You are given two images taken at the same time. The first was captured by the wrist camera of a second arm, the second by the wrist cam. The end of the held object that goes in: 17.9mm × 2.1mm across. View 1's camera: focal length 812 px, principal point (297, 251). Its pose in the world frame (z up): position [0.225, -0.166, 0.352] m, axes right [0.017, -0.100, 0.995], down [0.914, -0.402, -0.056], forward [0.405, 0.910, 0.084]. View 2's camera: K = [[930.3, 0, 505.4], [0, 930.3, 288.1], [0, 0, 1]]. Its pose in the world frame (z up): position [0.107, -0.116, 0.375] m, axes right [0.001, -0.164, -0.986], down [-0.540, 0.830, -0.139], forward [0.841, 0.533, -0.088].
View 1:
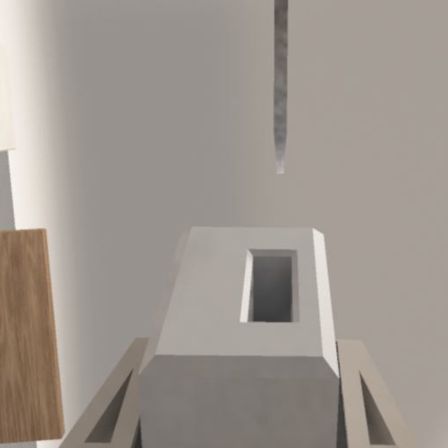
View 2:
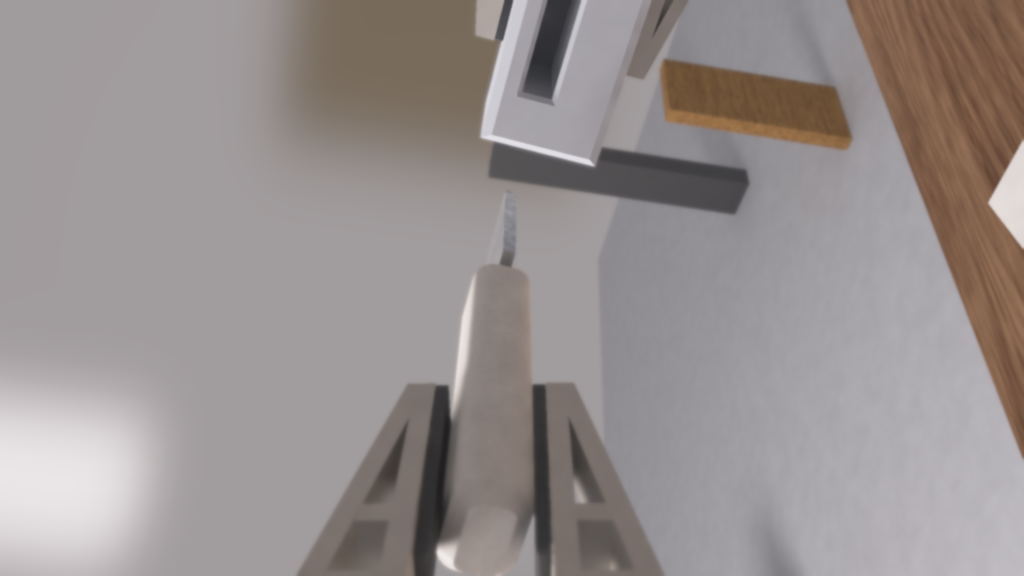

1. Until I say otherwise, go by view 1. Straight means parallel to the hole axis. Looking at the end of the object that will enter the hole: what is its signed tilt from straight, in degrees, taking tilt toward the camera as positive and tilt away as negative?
-4°
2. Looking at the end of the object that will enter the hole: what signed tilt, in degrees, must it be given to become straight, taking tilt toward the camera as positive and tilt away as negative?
4°
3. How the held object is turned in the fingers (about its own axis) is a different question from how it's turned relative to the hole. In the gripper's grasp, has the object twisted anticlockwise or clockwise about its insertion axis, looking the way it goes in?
Clockwise
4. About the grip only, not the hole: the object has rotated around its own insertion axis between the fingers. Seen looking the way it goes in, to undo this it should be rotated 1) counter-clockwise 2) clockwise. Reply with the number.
1
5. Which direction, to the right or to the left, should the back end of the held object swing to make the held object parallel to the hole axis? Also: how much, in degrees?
0 degrees
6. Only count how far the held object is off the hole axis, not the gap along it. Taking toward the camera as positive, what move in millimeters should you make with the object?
35 mm
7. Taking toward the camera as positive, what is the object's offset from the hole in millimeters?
-35 mm
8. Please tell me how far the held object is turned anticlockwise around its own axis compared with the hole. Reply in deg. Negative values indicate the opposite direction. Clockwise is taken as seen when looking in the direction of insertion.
0
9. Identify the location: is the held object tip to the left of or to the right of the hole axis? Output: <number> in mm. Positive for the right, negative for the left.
1
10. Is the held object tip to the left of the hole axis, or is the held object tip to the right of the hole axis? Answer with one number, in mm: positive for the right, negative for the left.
1
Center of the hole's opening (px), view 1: (271, 282)
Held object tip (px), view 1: (280, 159)
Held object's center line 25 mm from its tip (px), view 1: (280, 15)
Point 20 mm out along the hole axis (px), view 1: (272, 146)
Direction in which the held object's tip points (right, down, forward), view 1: [-0.02, 0.88, 0.47]
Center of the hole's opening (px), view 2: (552, 42)
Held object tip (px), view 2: (500, 220)
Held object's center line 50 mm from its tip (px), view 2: (493, 356)
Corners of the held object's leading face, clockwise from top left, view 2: (505, 190), (510, 191), (494, 249), (489, 247)
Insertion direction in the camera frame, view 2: [0.04, -0.53, 0.84]
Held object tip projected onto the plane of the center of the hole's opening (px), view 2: (501, 202)
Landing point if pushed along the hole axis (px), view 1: (279, 198)
